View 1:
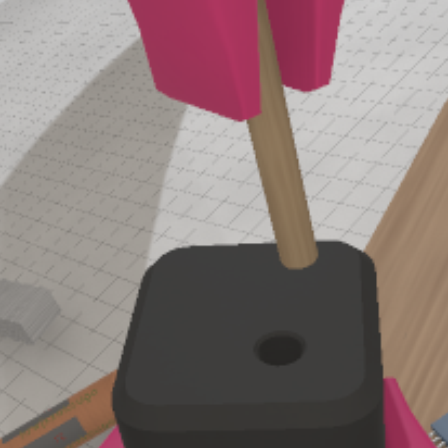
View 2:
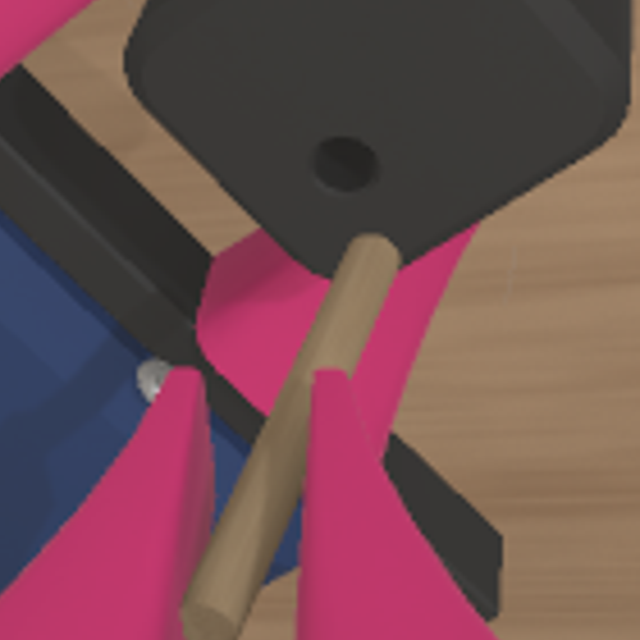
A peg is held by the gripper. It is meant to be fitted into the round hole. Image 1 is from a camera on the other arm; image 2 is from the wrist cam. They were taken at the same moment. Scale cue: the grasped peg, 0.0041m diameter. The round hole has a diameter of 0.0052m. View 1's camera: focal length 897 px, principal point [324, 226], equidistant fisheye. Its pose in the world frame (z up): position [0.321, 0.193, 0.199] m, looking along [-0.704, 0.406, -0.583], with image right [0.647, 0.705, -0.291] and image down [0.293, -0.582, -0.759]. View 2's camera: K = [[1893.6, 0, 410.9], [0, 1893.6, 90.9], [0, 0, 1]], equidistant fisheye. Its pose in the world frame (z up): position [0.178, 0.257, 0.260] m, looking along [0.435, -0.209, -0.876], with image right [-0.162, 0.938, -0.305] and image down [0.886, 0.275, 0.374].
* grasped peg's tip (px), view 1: [299, 256]
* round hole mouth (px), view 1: [279, 347]
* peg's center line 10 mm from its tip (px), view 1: [282, 181]
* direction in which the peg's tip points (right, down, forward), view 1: [0.15, 0.77, 0.62]
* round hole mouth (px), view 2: [343, 167]
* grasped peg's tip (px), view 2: [373, 256]
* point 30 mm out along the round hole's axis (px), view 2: [283, 413]
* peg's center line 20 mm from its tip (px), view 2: [298, 424]
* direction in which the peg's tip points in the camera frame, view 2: [0.24, -0.49, 0.84]
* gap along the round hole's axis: 10.8 mm
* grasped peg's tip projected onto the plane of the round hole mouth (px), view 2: [390, 177]
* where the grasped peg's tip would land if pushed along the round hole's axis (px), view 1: [306, 332]
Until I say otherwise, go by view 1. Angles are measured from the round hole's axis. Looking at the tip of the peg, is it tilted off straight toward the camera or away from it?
Away
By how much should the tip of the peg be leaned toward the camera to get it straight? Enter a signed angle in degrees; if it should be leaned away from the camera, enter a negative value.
5°
